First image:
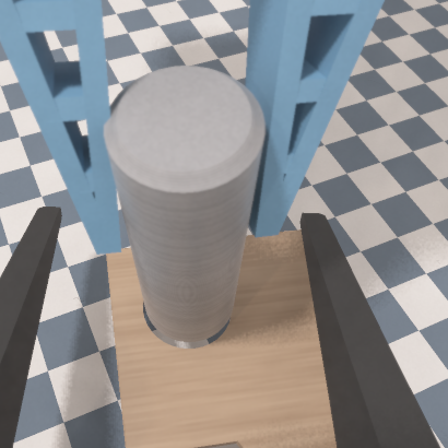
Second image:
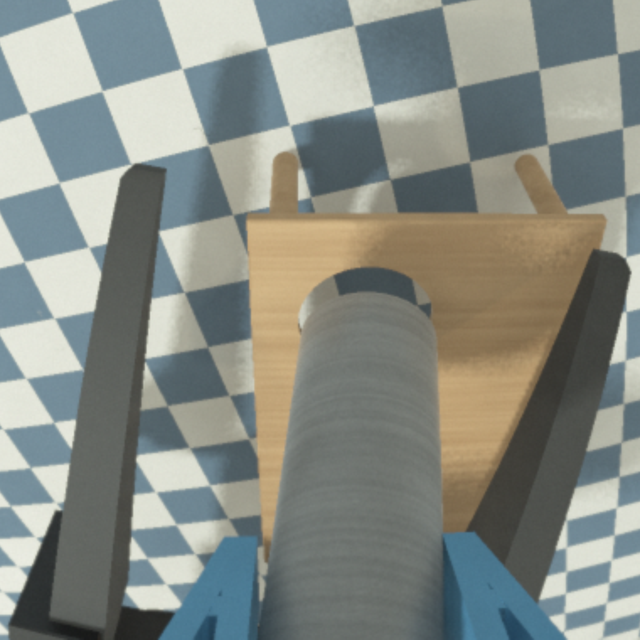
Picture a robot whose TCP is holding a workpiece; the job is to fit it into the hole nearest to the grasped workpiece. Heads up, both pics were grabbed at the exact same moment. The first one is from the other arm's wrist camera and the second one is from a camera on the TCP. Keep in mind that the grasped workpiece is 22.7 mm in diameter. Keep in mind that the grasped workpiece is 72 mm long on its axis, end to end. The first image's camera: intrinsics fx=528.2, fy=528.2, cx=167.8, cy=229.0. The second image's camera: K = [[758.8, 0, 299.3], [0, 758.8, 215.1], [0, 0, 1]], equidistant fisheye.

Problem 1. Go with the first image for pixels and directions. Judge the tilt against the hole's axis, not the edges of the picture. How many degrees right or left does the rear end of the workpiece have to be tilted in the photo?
4° right.
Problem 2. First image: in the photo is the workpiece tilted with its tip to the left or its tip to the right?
right
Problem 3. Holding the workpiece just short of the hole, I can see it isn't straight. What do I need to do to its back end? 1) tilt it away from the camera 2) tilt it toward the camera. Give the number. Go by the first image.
1
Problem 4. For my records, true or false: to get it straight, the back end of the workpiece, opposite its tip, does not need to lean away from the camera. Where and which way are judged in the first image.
False
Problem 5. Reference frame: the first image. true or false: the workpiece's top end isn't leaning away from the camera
true
